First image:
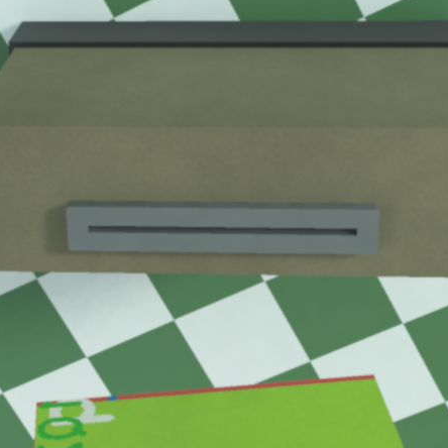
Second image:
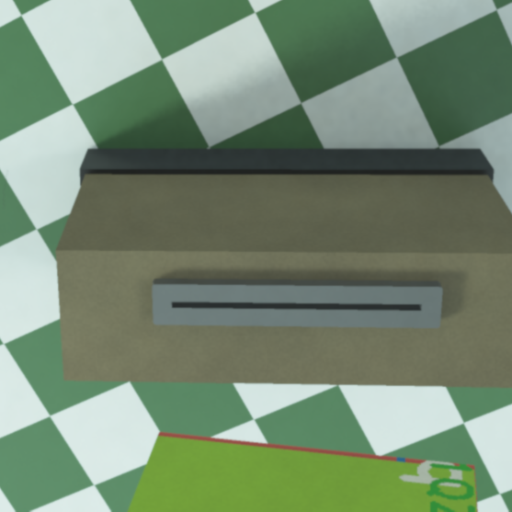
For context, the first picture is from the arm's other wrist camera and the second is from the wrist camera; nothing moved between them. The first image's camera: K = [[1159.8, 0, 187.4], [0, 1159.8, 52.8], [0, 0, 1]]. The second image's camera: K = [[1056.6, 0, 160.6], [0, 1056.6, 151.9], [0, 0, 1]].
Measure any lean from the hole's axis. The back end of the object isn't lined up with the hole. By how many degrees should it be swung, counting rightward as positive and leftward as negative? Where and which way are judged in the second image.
+9.1°
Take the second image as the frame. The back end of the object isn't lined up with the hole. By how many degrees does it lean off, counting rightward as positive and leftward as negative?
-9.1°
